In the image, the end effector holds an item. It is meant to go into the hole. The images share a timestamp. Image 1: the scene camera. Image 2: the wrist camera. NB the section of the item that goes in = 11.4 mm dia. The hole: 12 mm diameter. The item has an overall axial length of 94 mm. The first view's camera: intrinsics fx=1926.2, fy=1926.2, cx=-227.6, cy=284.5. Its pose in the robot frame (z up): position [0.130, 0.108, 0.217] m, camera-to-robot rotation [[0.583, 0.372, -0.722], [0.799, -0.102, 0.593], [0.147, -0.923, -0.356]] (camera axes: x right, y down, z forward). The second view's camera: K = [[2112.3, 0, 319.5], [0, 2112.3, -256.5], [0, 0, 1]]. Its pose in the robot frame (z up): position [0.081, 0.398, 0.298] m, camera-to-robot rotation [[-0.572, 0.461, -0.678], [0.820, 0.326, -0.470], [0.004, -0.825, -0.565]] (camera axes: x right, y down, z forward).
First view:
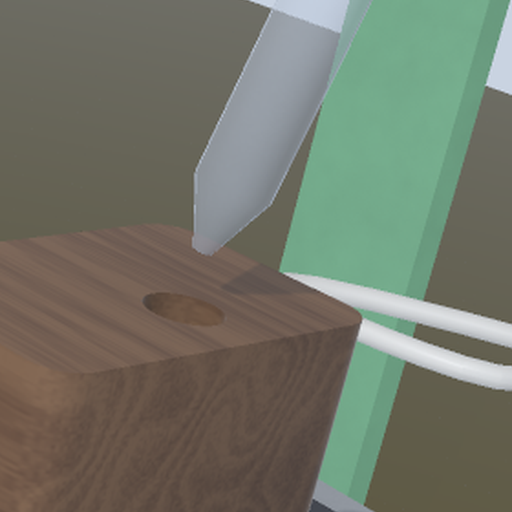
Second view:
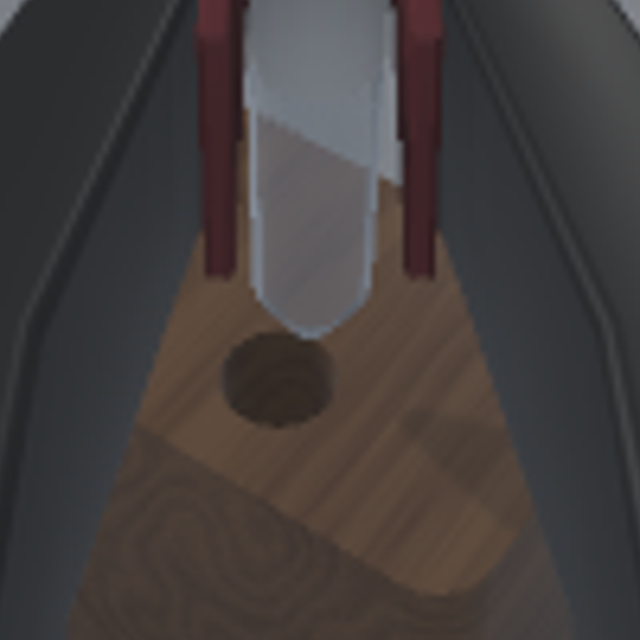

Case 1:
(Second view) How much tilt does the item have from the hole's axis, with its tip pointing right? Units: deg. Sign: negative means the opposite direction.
0

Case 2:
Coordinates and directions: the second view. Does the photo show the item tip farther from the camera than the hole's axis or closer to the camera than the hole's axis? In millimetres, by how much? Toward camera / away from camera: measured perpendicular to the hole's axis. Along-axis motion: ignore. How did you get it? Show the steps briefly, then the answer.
The second view: tip at [310, 327], hole at [278, 377]
The first view: tip at [202, 250], hole at [184, 309]
Let g be the gap along the axis, d the offset away from the second view's camera, and s the offset to the right in the second view
s ≈ 3.2 mm
In the second view it looks 4.7 mm out along the axis: 0.63 g + 0.78 d - 0.01 s = 4.7
In the first view it looks 8.7 mm out along the axis: 0.94 g + 0.01 d + 0.33 s = 8.7
Solving: g = 8.1 mm, d = -0.5 mm
Answer: closer, 0.5 mm

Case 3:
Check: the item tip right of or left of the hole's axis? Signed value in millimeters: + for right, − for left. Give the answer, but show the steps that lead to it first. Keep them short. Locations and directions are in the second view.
Tip at [310, 327], hole at [278, 377]
Gap along the axis ≈ 8.1 mm
Pushed straight in, it lands at [310, 381]
Its miss has a component of 31.9 px right
Scale that way ≈ 9.94 px/mm
Offset = 31.9 / 9.94 = 3.2 mm
Answer: 3.2

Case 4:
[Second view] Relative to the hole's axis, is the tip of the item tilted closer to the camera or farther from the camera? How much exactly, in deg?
farther, 11°
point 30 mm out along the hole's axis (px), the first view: [233, 106]
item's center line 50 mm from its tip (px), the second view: [317, 21]
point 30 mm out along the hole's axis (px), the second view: [276, 165]
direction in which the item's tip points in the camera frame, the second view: [-0.01, 0.70, 0.72]
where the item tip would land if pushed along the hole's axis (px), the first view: [189, 302]

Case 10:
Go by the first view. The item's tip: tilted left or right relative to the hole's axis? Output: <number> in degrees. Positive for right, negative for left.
-11

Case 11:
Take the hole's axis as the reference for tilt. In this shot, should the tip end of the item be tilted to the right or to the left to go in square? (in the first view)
It should be tilted to the right.
